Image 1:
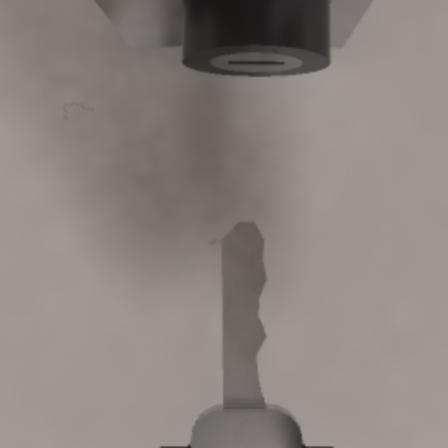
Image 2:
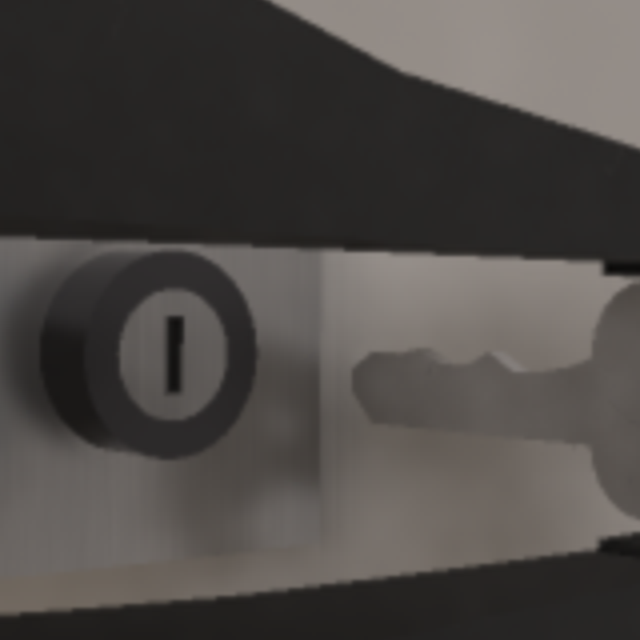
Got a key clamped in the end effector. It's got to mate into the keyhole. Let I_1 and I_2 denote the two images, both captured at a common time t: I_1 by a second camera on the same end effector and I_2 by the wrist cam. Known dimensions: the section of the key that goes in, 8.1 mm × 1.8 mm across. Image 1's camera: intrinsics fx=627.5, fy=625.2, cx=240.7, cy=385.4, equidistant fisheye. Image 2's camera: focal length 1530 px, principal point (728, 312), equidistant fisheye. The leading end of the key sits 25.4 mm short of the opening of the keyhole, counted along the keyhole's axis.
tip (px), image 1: (246, 221)
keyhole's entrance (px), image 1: (256, 62)
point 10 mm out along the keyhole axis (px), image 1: (256, 124)
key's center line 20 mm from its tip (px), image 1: (246, 340)
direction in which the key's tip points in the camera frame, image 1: [0.00, -0.96, -0.29]
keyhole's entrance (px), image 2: (173, 355)
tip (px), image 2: (359, 379)
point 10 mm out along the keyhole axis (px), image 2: (225, 359)
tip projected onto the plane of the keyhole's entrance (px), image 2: (214, 366)
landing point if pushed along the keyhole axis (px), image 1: (247, 69)
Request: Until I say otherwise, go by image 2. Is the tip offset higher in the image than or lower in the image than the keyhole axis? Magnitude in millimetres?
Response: 0.9 mm lower
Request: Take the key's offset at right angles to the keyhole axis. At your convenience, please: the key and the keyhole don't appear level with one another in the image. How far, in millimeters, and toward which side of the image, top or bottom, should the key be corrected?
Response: Toward the top, 0.9 mm
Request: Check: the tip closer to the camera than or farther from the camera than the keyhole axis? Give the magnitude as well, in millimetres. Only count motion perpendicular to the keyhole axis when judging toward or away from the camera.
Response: 5.5 mm farther
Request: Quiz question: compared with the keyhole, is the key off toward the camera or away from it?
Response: Away from it
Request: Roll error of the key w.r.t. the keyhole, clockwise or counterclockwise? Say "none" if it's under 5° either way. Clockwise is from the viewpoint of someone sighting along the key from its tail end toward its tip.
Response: none
